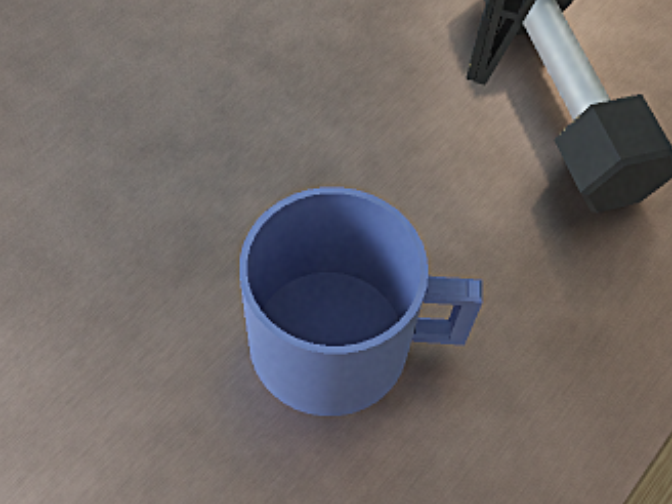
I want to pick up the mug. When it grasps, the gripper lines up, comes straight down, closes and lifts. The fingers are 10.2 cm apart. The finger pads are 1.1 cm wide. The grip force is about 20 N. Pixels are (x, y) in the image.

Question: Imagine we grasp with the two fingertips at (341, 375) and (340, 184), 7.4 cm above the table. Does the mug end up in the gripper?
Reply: Yes
